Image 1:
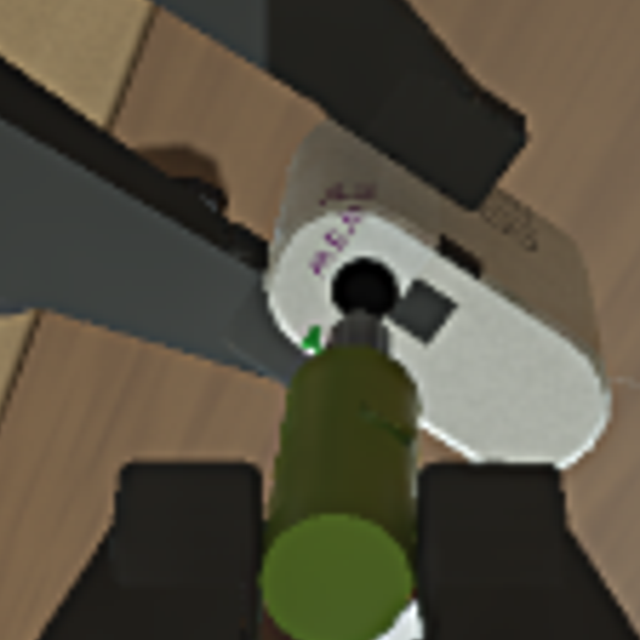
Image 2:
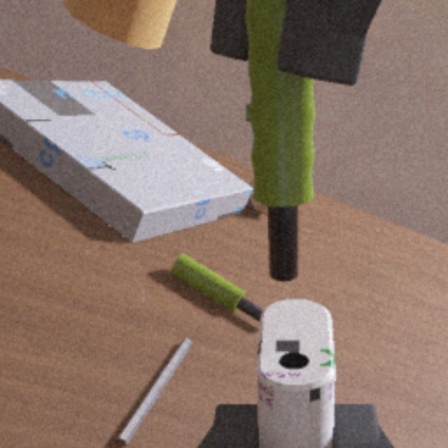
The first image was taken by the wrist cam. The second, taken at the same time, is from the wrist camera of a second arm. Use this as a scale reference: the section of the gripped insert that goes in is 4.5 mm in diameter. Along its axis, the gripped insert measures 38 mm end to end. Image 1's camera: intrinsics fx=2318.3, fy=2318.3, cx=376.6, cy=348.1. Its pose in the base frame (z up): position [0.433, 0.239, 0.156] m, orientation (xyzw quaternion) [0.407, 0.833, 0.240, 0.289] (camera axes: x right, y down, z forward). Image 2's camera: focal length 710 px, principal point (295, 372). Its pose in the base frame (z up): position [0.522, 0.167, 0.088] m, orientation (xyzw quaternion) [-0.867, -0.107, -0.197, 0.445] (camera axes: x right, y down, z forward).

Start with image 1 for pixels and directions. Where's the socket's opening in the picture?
(365, 290)
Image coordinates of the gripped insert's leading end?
(359, 341)
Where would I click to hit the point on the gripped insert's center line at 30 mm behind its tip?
(342, 521)
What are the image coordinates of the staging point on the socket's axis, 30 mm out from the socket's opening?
(350, 441)
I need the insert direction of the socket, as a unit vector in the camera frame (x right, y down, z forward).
[0.03, -0.34, 0.94]
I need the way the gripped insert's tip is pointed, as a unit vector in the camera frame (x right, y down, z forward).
[0.03, -0.34, 0.94]
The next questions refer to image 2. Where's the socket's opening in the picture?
(293, 360)
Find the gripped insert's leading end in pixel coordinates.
(283, 275)
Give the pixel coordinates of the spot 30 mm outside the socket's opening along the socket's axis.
(293, 184)
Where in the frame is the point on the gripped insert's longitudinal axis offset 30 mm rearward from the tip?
(281, 63)
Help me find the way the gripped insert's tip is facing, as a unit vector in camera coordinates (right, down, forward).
[0.00, 0.82, 0.57]
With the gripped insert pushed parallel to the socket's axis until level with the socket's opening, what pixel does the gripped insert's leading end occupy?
(284, 363)
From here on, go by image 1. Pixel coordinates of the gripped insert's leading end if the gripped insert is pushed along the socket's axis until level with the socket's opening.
(366, 268)
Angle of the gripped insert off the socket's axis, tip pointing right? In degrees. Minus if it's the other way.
0
